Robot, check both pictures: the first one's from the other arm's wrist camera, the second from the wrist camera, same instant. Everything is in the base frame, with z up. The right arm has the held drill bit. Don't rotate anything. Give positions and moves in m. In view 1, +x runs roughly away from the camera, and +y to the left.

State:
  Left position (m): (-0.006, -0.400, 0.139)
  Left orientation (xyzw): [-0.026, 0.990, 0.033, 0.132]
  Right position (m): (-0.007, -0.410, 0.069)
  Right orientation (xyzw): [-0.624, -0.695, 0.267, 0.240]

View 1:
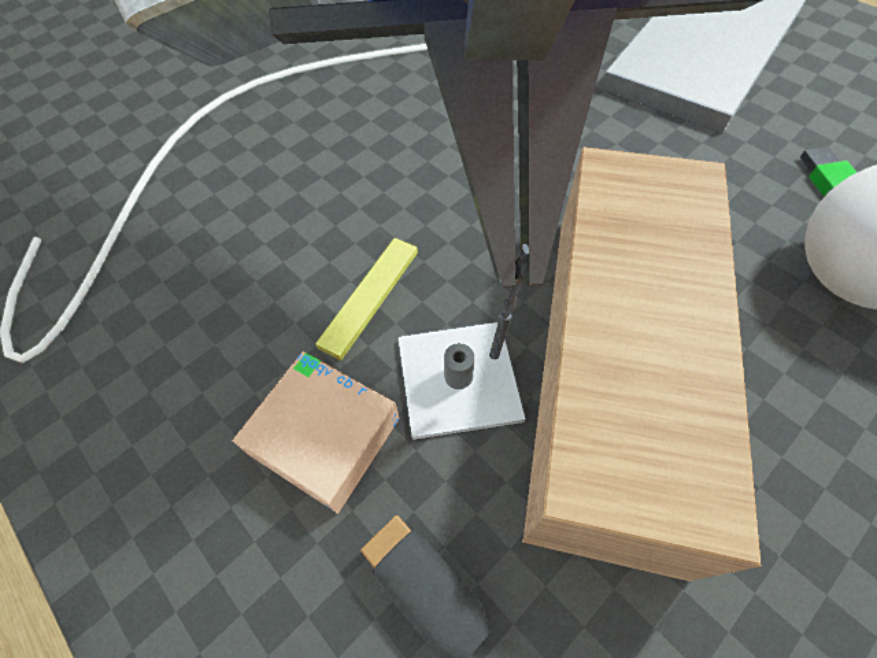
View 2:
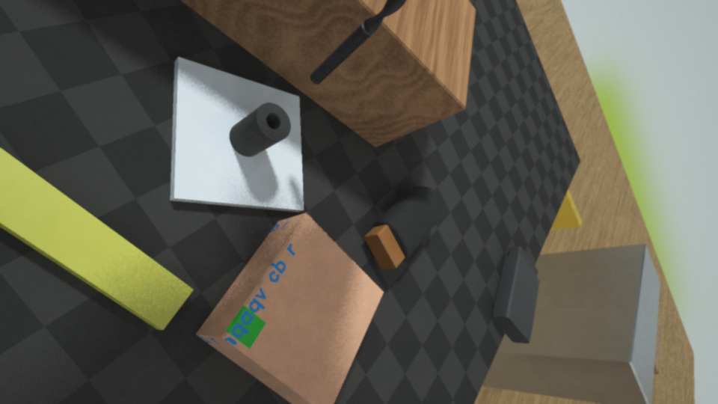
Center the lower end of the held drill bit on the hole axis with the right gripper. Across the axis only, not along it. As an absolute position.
(-0.002, -0.398, 0.069)
